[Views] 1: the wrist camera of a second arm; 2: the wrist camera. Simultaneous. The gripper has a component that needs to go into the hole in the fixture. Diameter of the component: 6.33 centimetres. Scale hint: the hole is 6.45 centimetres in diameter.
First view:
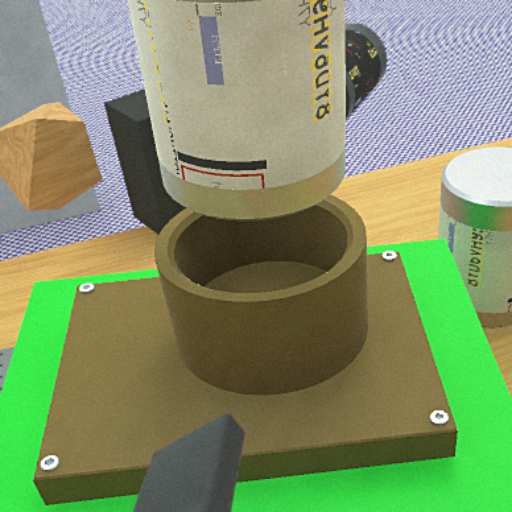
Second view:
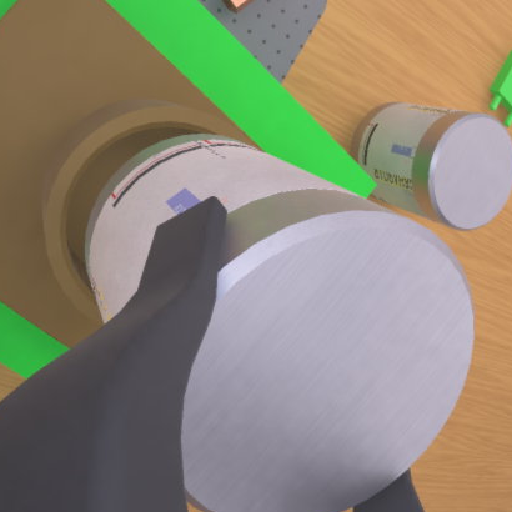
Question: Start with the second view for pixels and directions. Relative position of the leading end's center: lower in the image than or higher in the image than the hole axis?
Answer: Higher
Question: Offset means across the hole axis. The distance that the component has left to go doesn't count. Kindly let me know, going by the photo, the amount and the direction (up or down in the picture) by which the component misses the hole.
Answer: Up, 1.6 mm
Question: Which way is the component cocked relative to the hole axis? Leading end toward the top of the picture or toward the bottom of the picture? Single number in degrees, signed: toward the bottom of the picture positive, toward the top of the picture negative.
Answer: -2
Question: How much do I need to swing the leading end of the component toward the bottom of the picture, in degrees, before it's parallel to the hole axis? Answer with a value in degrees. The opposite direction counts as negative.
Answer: +2
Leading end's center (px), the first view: (254, 175)
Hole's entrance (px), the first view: (260, 237)
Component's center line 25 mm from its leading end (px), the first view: (248, 104)
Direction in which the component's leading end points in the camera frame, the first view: [0.02, 0.71, 0.71]
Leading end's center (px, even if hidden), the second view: (194, 243)
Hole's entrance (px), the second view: (167, 228)
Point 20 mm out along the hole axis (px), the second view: (182, 246)
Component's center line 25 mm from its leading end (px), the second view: (223, 275)
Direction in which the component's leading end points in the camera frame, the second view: [-0.42, -0.21, 0.88]
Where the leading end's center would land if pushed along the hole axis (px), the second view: (175, 222)
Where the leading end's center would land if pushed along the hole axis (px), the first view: (262, 232)
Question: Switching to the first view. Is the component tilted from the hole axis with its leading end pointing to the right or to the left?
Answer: Left
